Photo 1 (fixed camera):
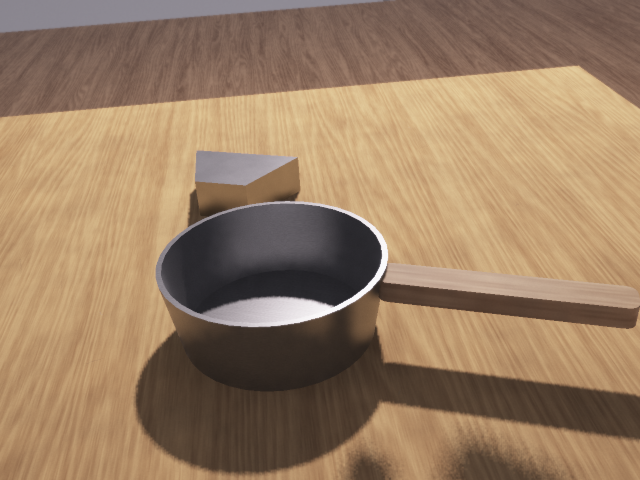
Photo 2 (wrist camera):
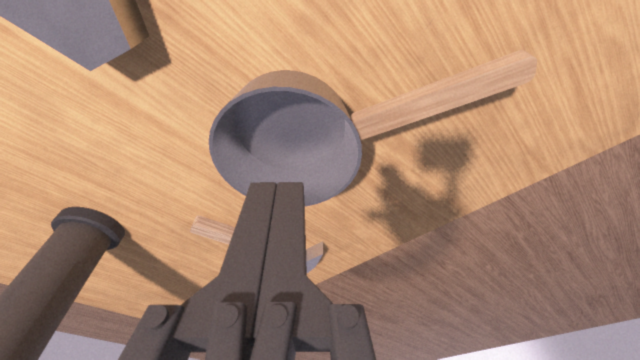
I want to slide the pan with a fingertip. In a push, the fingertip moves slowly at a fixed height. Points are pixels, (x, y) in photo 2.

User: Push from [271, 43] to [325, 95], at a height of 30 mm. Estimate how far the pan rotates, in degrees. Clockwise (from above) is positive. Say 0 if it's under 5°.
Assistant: 18

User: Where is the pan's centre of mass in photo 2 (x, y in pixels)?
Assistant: [297, 134]
